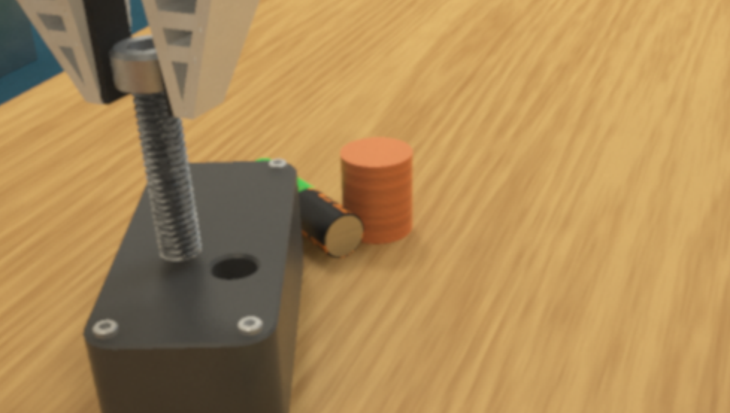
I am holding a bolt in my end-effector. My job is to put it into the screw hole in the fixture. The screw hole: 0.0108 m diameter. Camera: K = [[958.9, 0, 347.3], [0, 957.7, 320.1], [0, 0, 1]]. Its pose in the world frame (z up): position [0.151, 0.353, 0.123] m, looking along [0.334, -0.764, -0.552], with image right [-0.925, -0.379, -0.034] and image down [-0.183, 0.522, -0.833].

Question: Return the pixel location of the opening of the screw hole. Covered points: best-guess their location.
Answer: [233, 266]
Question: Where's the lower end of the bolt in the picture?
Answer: [180, 252]
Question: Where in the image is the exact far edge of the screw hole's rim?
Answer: [231, 255]
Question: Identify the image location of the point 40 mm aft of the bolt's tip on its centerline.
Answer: [153, 86]
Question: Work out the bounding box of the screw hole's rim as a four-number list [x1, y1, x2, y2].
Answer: [210, 254, 257, 278]
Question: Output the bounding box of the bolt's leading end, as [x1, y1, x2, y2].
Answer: [160, 242, 201, 262]
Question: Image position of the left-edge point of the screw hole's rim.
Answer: [210, 269]
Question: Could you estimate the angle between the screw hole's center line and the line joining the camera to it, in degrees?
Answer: 60°
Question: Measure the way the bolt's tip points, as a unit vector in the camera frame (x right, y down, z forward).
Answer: [0.05, 0.84, 0.54]
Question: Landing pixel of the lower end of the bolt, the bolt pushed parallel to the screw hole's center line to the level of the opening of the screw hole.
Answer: [182, 260]
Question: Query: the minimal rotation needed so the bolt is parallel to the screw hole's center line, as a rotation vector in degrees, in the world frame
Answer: [0, -1, 0]
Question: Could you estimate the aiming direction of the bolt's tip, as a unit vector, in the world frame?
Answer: [-0.02, 0.00, -1.00]
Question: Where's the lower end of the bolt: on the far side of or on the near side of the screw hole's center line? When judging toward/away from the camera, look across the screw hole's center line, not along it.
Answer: far side
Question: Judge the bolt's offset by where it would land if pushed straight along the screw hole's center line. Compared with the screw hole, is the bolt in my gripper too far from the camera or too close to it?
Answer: It's too far from the camera.
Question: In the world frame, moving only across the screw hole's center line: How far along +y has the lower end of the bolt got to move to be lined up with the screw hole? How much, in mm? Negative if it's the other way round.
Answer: -1.7
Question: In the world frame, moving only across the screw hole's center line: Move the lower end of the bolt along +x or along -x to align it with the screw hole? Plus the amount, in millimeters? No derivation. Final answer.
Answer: -x, 12.8 mm
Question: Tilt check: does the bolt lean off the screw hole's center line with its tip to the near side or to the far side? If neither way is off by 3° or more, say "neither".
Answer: neither
